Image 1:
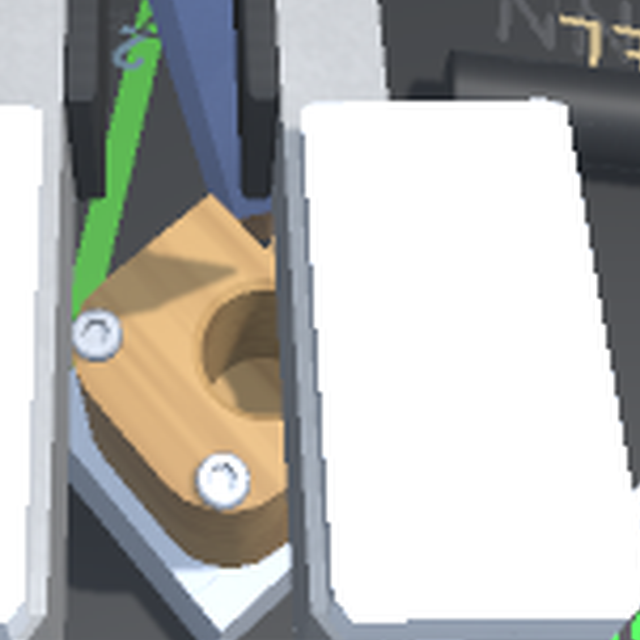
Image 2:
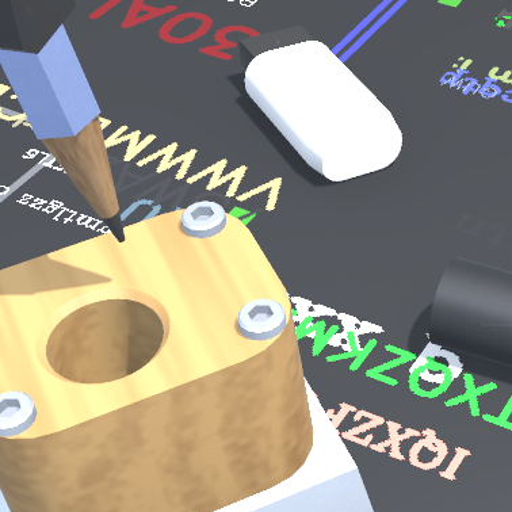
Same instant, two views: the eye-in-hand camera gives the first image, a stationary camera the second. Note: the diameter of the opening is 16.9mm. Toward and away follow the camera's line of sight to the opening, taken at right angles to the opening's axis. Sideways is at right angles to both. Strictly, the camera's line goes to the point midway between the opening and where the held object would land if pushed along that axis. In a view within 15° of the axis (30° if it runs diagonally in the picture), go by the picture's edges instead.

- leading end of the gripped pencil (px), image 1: x=265, y=244
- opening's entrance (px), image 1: x=265, y=348
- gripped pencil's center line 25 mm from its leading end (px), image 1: x=247, y=173
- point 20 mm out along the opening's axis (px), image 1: x=266, y=289
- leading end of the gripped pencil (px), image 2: x=121, y=240
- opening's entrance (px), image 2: x=103, y=334
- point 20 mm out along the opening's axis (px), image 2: x=68, y=228
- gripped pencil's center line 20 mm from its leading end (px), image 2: x=72, y=132
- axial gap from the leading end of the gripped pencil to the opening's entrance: 9 mm
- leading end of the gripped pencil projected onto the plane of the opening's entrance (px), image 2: x=134, y=284
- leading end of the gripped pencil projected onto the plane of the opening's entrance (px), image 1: x=265, y=270

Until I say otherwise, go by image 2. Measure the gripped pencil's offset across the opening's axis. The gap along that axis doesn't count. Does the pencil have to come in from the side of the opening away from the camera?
Yes

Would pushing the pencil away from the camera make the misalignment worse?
Yes

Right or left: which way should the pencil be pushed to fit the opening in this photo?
It should be pushed to the left.

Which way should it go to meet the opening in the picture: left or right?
Left
